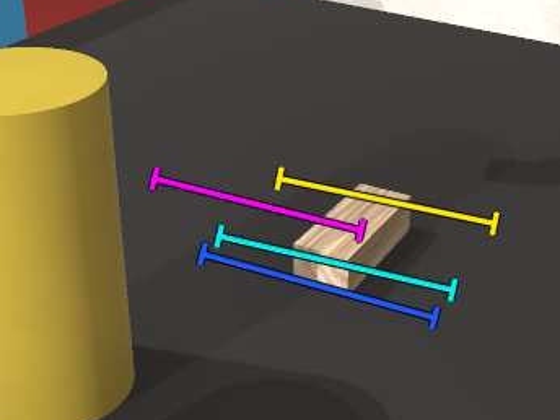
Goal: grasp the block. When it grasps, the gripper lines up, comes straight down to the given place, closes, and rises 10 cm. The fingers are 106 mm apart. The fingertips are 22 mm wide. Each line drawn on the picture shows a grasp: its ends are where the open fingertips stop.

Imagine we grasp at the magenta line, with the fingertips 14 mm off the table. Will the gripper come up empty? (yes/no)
yes
